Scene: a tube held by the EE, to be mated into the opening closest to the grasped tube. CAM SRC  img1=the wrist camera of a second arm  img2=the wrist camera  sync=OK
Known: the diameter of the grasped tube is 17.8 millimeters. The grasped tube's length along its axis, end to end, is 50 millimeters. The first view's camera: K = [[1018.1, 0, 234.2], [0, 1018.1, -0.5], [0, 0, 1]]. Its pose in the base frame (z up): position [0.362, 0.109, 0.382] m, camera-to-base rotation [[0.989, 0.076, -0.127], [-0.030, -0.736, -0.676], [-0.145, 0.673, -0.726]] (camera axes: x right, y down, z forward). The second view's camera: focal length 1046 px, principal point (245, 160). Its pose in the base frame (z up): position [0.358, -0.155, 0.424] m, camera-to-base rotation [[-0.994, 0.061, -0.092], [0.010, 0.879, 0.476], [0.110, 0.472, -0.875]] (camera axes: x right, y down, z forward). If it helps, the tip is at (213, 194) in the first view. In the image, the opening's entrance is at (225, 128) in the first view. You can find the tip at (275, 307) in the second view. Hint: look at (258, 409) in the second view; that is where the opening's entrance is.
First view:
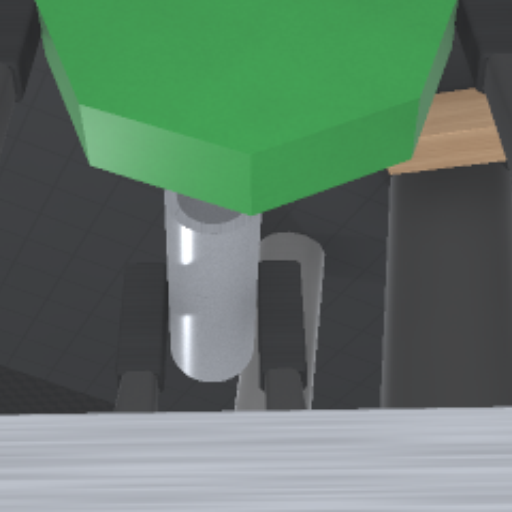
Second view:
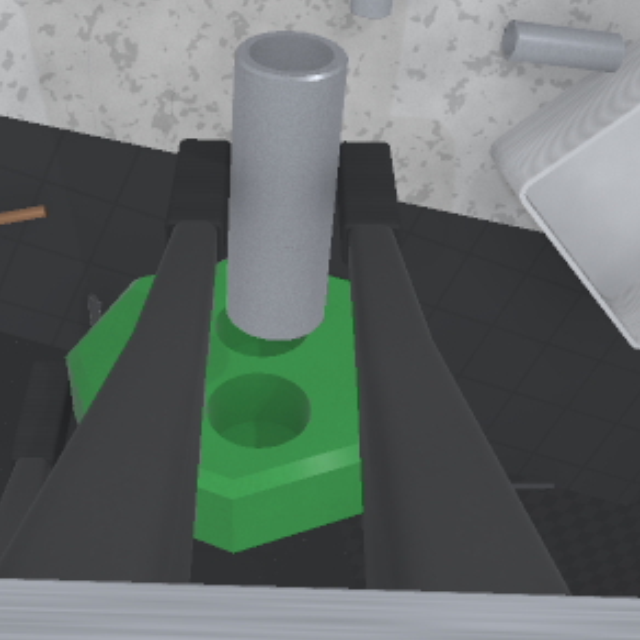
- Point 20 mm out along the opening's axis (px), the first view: (228, 205)
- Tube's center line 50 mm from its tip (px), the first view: (212, 344)
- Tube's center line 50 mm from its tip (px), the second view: (291, 54)
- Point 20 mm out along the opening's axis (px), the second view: (258, 325)
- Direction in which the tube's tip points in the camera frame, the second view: [-0.04, 0.86, 0.51]
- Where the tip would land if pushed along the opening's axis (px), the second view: (274, 395)
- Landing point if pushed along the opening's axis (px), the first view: (208, 113)
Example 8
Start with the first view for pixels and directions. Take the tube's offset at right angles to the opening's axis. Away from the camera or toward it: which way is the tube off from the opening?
away
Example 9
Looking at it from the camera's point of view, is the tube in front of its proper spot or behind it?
behind
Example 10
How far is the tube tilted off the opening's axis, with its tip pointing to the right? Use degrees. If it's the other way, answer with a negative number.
2.4
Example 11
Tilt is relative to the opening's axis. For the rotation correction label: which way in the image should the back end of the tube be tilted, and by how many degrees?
Right, 2.4°
